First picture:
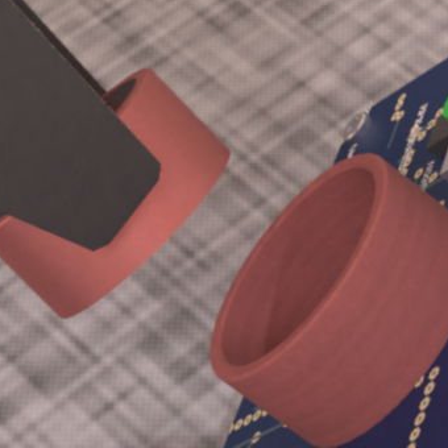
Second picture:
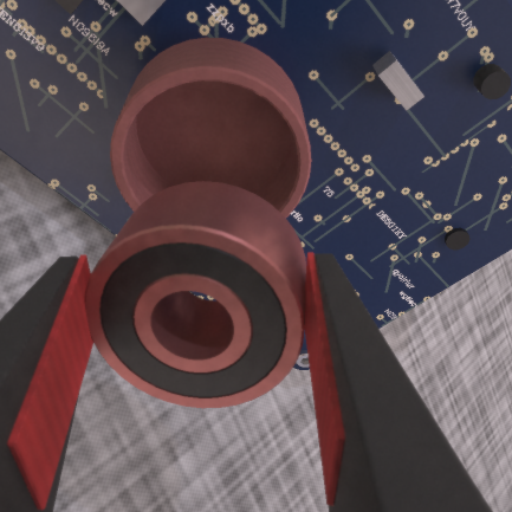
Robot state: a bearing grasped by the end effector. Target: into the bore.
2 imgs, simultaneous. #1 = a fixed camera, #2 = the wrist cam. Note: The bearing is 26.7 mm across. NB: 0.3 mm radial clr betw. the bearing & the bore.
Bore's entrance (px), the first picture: (294, 263)
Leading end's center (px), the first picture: (144, 232)
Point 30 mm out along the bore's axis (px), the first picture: (92, 112)
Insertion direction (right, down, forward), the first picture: [0.75, 0.60, 0.28]
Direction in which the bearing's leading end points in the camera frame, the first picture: [0.68, 0.72, 0.15]
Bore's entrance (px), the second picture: (211, 167)
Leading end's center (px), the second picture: (211, 270)
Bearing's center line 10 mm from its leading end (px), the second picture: (197, 311)
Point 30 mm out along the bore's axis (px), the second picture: (199, 294)
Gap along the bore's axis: 17 mm
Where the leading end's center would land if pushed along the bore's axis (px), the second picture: (216, 206)
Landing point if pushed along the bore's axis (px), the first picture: (257, 314)
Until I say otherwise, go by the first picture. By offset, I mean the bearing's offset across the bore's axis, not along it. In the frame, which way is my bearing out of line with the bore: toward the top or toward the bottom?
bottom
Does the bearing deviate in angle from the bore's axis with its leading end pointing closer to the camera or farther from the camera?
Closer
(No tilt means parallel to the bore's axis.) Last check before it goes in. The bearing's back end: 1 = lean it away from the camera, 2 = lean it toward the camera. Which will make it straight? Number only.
2
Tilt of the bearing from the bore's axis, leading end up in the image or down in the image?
Down
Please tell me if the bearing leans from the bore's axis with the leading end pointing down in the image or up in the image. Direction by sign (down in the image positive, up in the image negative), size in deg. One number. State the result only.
+9
